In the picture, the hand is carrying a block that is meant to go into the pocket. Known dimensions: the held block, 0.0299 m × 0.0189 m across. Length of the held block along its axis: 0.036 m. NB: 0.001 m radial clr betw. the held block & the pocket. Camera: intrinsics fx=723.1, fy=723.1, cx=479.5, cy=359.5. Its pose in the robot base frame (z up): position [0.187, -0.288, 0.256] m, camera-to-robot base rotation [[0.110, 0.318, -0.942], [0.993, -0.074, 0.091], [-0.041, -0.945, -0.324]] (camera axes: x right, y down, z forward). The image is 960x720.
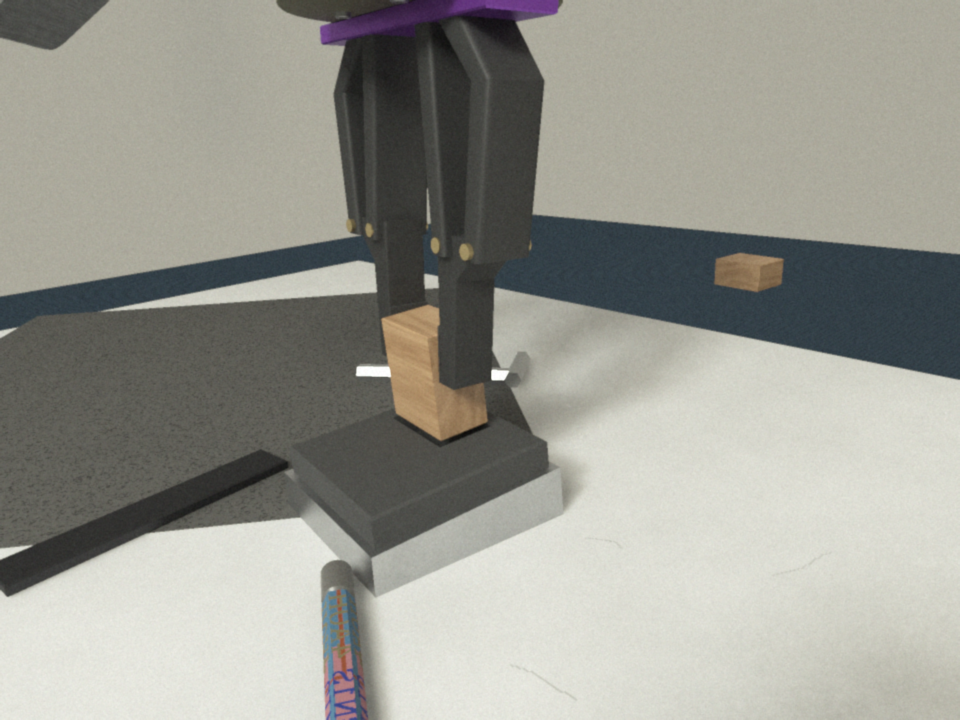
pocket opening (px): (440, 421)
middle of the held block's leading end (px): (440, 418)
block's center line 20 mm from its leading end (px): (433, 365)
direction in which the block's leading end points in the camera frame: [0.10, 0.93, 0.36]
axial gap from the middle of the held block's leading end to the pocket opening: 0.14 cm
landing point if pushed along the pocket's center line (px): (441, 421)
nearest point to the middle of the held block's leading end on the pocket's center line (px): (440, 418)

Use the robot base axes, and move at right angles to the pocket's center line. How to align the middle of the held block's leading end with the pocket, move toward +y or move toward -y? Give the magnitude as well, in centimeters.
0.02 cm -y

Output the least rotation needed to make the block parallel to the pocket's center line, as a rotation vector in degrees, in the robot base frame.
[0, 0, 0]

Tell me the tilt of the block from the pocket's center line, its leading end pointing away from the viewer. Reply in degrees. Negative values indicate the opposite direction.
0.2

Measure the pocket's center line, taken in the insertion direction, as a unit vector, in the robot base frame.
[-0.03, 0.06, -1.00]

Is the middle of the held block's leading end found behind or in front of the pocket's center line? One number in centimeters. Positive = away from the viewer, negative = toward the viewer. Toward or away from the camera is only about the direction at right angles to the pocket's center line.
-0.01

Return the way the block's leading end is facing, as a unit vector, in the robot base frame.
[-0.04, 0.06, -1.00]

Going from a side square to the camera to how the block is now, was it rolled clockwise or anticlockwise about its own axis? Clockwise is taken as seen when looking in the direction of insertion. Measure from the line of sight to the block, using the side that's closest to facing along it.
anticlockwise

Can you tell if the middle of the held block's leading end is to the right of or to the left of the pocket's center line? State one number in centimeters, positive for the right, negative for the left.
0.02
